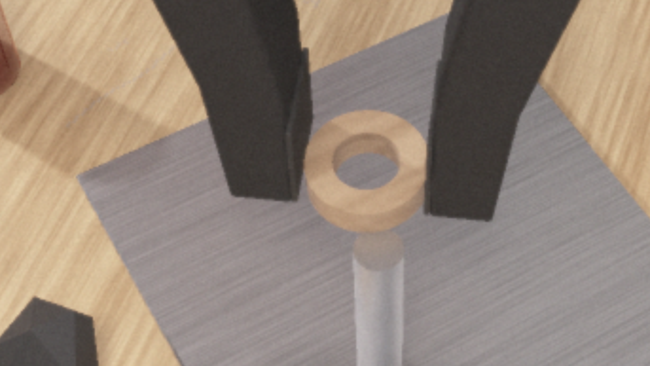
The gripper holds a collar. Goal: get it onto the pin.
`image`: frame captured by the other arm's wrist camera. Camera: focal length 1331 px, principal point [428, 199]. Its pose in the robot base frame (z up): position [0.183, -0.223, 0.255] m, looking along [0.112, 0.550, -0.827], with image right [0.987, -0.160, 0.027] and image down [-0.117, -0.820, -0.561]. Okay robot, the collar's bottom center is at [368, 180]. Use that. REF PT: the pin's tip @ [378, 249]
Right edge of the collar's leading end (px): [429, 178]
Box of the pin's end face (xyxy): [353, 228, 404, 271]
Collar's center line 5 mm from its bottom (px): [366, 163]
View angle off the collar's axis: 33 degrees
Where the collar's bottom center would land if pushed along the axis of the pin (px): [368, 182]
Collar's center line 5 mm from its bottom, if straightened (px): [367, 162]
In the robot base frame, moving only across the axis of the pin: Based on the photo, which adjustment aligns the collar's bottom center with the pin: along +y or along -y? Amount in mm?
-y, 12.7 mm
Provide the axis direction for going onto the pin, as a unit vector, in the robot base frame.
[0.00, 0.00, -1.00]
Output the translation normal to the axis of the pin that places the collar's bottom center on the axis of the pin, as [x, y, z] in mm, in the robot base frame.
[-0.1, -12.7, 0.0]
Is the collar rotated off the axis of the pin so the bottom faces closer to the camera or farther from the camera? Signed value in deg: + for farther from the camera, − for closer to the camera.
2
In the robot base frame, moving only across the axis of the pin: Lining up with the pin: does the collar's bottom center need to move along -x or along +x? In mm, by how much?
-x, 0.1 mm
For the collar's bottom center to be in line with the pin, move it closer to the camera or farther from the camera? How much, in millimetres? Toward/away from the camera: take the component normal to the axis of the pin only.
Closer, 12.6 mm
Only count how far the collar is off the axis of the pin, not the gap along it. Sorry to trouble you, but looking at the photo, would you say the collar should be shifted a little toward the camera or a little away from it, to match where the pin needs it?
toward
